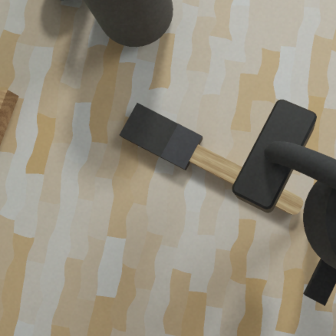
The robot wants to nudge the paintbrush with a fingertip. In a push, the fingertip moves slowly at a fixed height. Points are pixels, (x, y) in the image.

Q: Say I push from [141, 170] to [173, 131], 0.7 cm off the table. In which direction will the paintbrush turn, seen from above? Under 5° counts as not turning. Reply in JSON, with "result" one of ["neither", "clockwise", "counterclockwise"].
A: {"result": "clockwise"}
